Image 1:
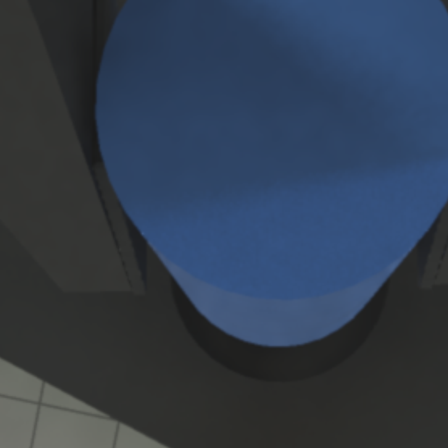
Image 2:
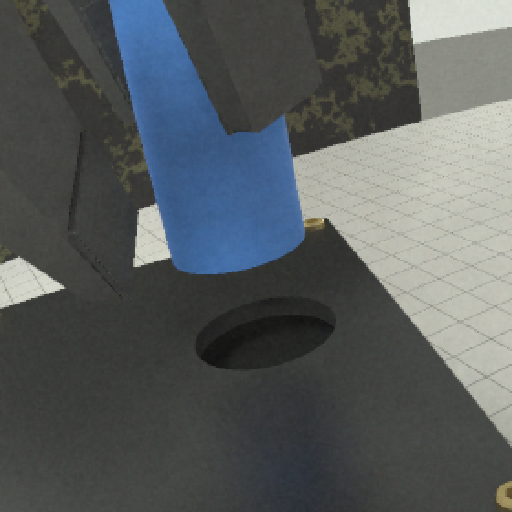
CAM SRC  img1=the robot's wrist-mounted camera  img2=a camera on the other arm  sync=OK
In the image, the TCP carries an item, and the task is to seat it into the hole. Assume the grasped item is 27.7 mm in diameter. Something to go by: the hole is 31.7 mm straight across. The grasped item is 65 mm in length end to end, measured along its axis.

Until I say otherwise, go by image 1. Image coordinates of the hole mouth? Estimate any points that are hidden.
(280, 270)

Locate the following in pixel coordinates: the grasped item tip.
(279, 234)

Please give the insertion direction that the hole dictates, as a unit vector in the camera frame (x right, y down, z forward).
[0.01, -0.10, 1.00]

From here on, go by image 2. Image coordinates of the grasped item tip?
(238, 244)

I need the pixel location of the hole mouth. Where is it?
(264, 330)

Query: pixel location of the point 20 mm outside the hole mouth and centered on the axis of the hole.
(246, 247)

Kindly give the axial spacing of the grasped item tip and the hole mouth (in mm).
21.6 mm

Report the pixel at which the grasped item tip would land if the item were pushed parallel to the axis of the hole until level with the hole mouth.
(258, 334)

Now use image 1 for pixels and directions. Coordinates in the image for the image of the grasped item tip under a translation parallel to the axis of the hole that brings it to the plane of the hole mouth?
(278, 256)

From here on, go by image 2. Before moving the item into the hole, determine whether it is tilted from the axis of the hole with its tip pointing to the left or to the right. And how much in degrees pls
0°
